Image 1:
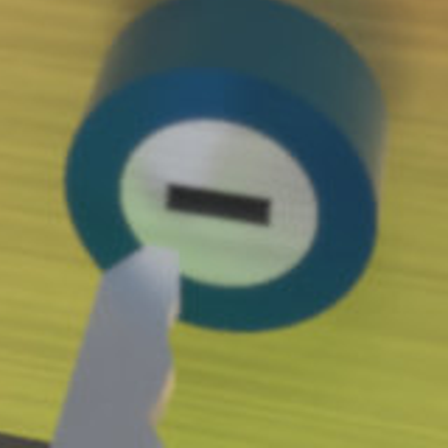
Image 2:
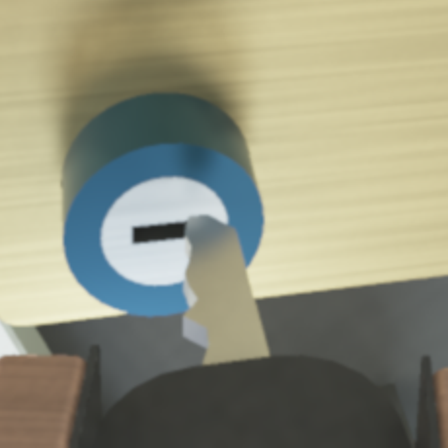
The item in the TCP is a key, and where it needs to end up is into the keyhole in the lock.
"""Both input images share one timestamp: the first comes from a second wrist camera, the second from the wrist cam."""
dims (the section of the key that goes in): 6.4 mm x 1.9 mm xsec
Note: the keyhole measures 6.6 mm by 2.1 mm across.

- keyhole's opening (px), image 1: (218, 204)
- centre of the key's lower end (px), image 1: (162, 259)
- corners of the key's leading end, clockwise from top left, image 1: (147, 245), (178, 250), (177, 273), (147, 268)
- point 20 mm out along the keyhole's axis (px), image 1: (158, 442)
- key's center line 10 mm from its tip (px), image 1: (129, 386)
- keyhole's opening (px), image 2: (165, 231)
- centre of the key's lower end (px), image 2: (198, 223)
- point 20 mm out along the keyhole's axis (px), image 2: (187, 389)
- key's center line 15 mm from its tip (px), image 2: (220, 324)
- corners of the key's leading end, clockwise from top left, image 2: (187, 215), (207, 213), (208, 231), (188, 233)
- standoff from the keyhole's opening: 2.7 mm
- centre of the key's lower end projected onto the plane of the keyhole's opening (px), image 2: (194, 205)
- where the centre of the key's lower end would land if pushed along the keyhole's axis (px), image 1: (170, 230)

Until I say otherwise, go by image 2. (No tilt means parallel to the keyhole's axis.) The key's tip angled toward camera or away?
away

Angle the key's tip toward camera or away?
toward

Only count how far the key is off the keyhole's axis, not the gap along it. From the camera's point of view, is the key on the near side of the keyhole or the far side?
The near side.
